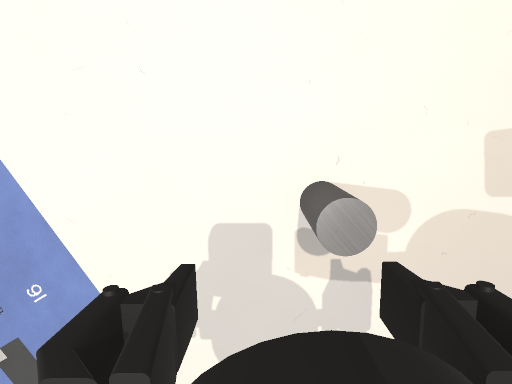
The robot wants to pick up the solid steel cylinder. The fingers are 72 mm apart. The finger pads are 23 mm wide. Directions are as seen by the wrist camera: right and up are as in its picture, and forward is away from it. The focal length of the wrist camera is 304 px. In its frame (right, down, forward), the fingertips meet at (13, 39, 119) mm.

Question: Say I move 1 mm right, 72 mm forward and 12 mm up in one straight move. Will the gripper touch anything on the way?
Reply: Yes.
